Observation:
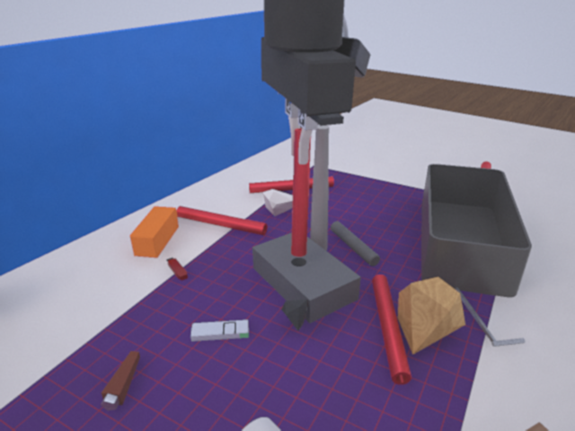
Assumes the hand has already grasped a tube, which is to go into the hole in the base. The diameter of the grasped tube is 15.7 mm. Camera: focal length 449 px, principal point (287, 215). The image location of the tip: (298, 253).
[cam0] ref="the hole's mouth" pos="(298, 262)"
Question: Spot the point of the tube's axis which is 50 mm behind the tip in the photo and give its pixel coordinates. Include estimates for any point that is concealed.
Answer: (300, 206)
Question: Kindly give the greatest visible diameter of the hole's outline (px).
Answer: 16 px
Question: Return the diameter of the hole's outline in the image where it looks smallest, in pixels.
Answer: 9 px
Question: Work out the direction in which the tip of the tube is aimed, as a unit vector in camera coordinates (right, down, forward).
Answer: [-0.02, 0.93, 0.36]
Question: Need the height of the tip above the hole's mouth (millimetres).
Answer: 10.8 mm
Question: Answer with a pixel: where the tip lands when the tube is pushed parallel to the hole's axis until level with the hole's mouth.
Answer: (298, 262)
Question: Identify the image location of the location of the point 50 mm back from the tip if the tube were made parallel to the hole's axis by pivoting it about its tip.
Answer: (299, 210)
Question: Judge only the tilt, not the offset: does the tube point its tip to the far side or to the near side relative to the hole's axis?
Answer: Near side
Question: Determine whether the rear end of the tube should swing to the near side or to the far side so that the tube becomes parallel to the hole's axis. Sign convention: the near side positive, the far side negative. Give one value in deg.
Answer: +9
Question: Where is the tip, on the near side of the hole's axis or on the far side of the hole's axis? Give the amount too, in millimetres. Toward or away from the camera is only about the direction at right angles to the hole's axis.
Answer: 0.0 mm
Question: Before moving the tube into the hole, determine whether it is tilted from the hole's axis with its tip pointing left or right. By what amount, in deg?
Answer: Left, 1°
